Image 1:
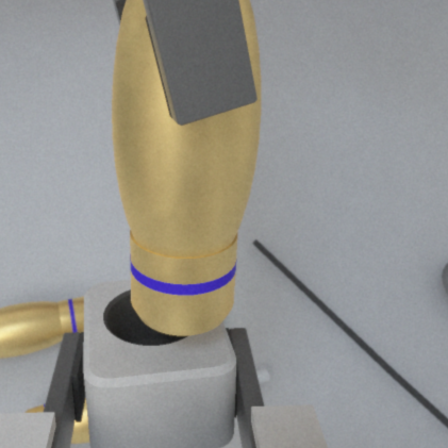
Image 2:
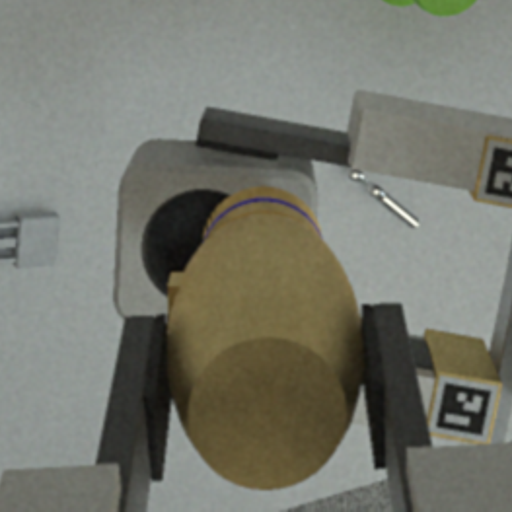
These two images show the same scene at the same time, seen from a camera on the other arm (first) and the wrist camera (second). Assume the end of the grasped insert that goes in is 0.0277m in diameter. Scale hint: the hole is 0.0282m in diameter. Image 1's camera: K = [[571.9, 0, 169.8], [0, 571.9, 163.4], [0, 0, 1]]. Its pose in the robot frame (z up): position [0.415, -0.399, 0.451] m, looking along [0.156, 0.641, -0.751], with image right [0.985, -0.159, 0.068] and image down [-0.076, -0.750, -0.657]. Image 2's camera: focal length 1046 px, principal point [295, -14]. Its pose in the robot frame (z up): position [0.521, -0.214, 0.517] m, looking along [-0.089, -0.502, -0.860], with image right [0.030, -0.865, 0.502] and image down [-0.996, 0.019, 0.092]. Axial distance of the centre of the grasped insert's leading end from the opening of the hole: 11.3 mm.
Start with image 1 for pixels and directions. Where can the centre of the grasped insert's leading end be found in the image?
[182, 306]
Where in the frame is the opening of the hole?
[153, 313]
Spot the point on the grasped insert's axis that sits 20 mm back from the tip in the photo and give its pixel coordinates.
[183, 241]
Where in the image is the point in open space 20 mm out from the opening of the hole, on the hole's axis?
[151, 254]
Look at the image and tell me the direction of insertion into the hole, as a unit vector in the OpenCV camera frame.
[0.02, 0.93, 0.36]
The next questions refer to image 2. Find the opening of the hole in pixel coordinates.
[202, 249]
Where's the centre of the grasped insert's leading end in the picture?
[262, 241]
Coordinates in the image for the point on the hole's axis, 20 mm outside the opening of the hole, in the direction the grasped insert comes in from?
[197, 279]
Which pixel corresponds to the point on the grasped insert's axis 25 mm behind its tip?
[263, 278]
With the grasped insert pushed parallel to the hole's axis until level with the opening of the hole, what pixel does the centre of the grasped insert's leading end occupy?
[262, 225]
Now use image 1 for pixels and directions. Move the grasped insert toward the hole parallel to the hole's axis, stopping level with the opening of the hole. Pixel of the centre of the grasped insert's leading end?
[182, 341]
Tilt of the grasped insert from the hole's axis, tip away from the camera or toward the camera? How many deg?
0 degrees
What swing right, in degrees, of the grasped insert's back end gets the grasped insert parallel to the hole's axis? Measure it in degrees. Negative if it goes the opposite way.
-1
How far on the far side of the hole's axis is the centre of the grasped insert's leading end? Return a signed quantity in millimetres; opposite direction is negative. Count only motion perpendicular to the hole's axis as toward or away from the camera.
-13.4
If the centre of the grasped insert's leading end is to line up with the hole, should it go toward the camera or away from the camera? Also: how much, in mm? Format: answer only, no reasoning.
Away, 13.4 mm
